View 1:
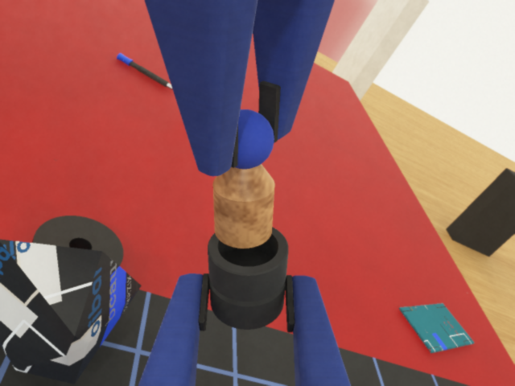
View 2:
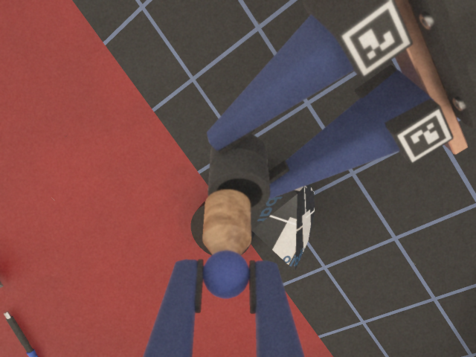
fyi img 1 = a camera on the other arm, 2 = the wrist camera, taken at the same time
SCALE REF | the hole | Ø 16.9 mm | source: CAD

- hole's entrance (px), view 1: (248, 245)
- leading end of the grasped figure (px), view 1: (243, 230)
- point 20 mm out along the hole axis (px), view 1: (249, 185)
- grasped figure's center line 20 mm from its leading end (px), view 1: (244, 171)
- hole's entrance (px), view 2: (239, 194)
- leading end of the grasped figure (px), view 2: (227, 204)
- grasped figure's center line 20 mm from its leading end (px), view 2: (226, 249)
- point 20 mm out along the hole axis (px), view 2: (239, 240)
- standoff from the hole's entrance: 0.2 mm
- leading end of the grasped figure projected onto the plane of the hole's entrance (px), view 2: (227, 203)
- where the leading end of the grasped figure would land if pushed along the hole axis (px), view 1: (243, 230)
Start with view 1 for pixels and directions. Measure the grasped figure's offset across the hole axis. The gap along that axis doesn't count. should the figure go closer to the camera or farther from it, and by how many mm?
closer to the camera, 6.2 mm
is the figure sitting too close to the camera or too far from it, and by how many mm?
too far from the camera, 6.2 mm
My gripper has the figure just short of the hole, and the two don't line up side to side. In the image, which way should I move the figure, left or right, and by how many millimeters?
Right, 1.4 mm
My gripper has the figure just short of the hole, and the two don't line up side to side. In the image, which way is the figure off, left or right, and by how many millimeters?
Left, 1.4 mm
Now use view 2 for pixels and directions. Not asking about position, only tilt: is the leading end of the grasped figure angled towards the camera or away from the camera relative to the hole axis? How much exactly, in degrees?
0°
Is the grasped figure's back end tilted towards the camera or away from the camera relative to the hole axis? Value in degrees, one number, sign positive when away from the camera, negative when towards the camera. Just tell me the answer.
0
